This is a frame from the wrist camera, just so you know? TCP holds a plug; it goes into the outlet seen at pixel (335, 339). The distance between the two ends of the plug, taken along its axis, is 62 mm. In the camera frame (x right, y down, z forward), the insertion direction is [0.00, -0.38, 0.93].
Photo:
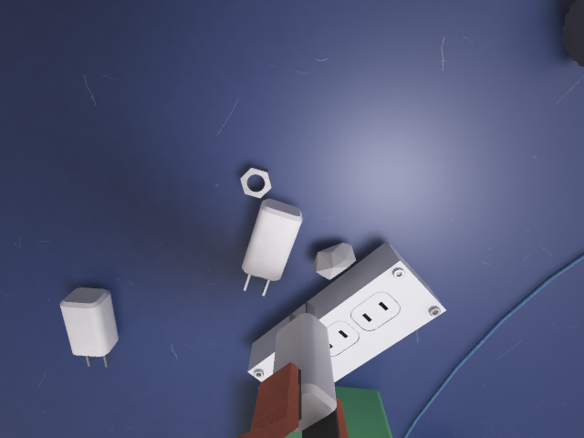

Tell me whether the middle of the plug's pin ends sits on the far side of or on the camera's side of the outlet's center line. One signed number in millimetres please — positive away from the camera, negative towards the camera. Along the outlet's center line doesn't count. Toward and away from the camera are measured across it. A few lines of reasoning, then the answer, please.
Leading end at x=302, y=310, outlet at x=335, y=339
Gap along the axis ≈ 4.1 mm
Pushed straight in, it lands at x=301, y=306
Its miss has a component of 36.3 px towards the camera
Scale that way ≈ 1.26 px/mm
Offset = 36.3 / 1.26 = 28.8 mm
Final answer: -28.8
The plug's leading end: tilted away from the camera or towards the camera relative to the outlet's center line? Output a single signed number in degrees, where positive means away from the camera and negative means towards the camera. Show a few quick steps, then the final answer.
If it were straight, the plug would be seen about 40° from end-on
It's seen about 39° from end-on
Its tail end leans 40 - 39 = 1° towards the camera, so its leading end points away from the camera
Final answer: 1
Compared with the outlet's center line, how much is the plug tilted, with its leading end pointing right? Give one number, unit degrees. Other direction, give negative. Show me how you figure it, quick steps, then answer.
Leading end at x=302, y=310
50 mm back along its center line: x=302, y=385
If it were straight, that would be at x=305, y=386
The difference has a component of 2.7 px left
At about 2.26 px/mm, that's 2.7 / 2.26 = 1.2 mm
Its tail end leans asin(1.2 / 50) = 1° that way, so its leading end points right
Final answer: 1
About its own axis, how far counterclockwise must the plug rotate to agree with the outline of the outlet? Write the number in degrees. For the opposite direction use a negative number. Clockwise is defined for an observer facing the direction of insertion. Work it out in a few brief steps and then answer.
Across its leading end, its midline runs from x=293, y=317 to x=310, y=304
Matched to the outlet, that would run from x=293, y=317 to x=310, y=304
So it's rolled about 0°
Final answer: 0
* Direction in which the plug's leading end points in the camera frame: [0.03, -0.37, 0.93]
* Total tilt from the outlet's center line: 1°
